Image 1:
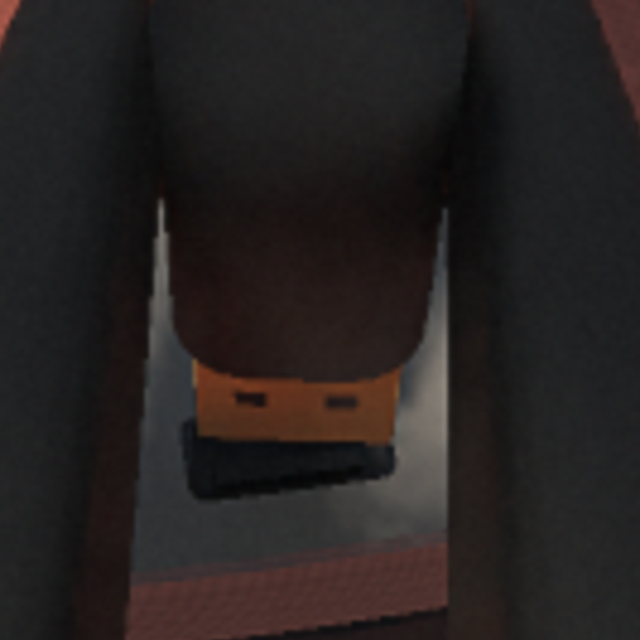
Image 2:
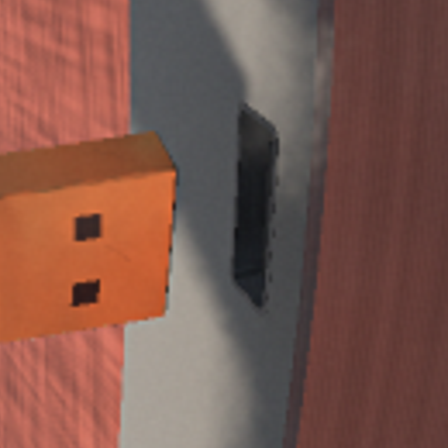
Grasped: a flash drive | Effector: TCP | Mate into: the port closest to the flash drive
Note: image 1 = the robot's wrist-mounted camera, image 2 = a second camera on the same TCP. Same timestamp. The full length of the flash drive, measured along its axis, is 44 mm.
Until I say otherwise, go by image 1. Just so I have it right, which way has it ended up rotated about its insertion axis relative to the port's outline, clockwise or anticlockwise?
Clockwise
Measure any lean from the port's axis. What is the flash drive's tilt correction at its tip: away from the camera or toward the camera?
The tip needs 3° away from the camera.
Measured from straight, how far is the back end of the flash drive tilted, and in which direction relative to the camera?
3°, away from the camera
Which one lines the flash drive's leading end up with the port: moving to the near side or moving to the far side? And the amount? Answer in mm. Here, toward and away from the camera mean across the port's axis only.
0.0 mm
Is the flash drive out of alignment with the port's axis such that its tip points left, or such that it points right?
right
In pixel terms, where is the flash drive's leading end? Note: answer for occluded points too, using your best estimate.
[295, 410]
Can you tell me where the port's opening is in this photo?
[288, 448]
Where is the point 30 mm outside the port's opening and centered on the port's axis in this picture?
[323, 229]
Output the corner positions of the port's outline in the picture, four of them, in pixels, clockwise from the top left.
[186, 425], [375, 401], [390, 469], [197, 495]
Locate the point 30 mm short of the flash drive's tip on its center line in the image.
[305, 130]
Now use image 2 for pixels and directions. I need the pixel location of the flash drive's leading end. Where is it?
[162, 225]
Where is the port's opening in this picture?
[253, 210]
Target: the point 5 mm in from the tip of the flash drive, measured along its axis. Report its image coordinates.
[88, 237]
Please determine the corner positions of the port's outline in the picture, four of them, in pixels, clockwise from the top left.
[241, 107], [275, 134], [263, 312], [232, 278]
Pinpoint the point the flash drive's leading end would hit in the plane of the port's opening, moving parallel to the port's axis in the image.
[254, 209]
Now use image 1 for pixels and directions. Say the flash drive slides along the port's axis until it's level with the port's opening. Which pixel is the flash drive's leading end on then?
[289, 449]
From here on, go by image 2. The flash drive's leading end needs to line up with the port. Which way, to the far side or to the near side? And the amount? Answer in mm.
far side, 0.1 mm
